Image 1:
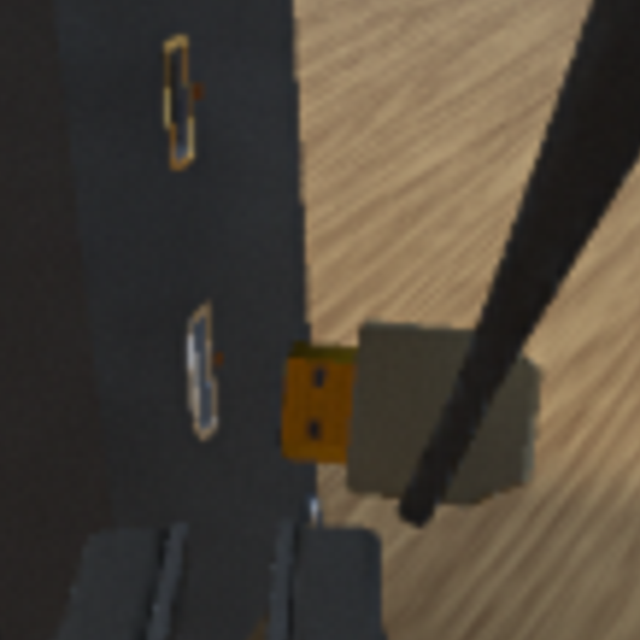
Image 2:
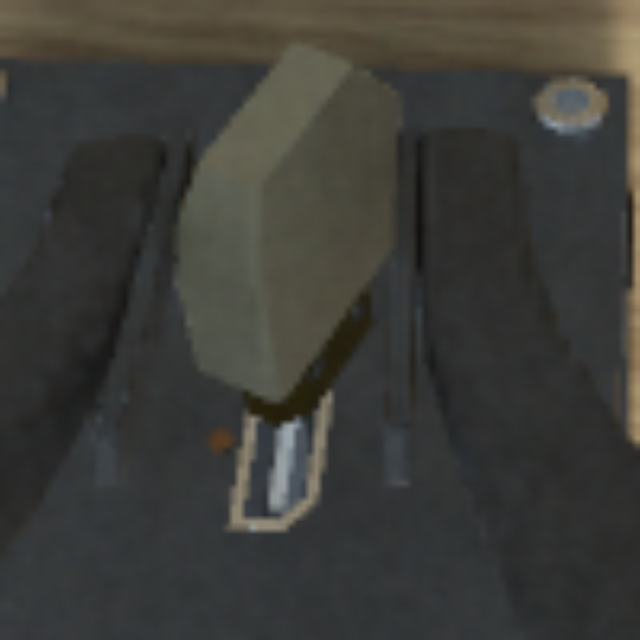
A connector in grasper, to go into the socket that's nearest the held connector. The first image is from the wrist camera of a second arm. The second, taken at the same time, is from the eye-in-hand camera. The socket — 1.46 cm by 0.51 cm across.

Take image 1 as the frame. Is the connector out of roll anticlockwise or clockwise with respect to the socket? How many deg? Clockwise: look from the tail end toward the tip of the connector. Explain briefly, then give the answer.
Across its tip, its midline runs from [283, 458] to [293, 340]
Matched to the socket, that would run from [291, 452] to [285, 344]
So it's rolled about 24° clockwise
So: clockwise, 24°
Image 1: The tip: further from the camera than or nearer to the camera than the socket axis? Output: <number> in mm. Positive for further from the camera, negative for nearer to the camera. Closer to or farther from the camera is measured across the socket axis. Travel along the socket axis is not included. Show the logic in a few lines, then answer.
Image 1: tip at [288, 399], socket at [201, 376]
Image 2: tip at [318, 360], socket at [283, 445]
Let g be the gap along the axis, d the offset away from image 1's camera, and s the offset downward in image 1
s ≈ 1.7 mm
In image 1 it looks 10.5 mm out along the axis: 0.93 g + 0.37 d = 10.5
In image 2 it looks 4.1 mm across the axis (right is positive): -0.74 d + 0.68 s = 4.1
Solving: g = 12.9 mm, d = -4.0 mm
So: -4.0
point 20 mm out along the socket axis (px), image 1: [356, 392]
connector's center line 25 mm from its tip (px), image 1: [493, 420]
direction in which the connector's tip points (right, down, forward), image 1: [-0.95, -0.12, 0.27]
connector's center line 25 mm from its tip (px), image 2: [284, 157]
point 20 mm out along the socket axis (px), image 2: [255, 303]
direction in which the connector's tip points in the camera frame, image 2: [0.05, 0.64, 0.77]
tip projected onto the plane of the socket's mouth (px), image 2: [333, 448]
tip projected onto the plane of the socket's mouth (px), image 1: [187, 389]
